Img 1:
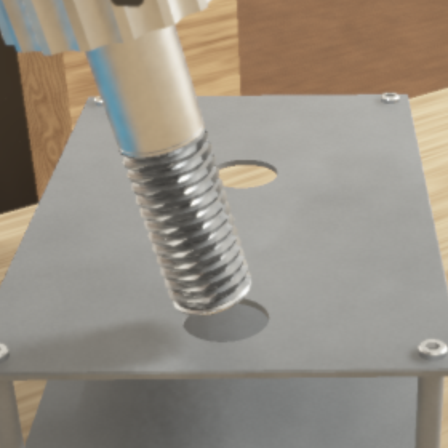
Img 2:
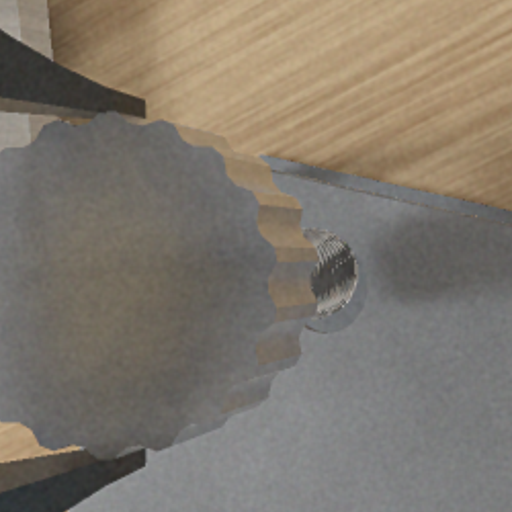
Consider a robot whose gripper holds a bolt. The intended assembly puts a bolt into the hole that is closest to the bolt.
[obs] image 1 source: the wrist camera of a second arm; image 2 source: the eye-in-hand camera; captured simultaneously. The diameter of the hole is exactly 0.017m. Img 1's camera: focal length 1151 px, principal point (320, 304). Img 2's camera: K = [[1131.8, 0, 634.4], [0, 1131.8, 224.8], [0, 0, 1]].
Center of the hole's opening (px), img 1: (225, 318)
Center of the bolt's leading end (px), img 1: (212, 293)
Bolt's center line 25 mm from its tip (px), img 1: (175, 178)
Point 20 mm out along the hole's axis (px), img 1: (220, 227)
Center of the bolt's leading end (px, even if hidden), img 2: (315, 273)
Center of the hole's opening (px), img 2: (324, 286)
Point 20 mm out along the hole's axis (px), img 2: (261, 291)
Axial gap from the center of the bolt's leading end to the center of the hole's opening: 7.6 mm
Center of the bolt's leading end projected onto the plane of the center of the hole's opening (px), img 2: (337, 272)
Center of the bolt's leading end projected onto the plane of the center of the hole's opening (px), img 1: (214, 327)
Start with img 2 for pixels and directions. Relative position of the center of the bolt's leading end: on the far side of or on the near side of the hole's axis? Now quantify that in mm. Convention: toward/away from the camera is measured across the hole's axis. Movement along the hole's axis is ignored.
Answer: 2.7 mm to the near side
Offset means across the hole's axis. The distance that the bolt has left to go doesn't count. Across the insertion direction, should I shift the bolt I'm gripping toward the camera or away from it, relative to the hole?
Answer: I should shift it away from the camera.
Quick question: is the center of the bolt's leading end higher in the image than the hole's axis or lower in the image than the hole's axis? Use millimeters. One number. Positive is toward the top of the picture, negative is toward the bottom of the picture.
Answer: 2.4
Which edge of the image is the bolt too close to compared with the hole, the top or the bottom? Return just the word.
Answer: top
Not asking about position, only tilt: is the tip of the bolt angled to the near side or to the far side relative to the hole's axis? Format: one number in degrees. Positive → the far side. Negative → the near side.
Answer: 12
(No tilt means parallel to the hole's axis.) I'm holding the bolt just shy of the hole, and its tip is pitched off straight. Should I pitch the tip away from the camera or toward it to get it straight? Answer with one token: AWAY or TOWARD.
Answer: TOWARD
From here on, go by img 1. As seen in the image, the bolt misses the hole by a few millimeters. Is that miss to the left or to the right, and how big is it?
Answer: To the left, 2.2 mm
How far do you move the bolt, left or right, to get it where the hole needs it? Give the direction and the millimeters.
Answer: 2.2 mm right
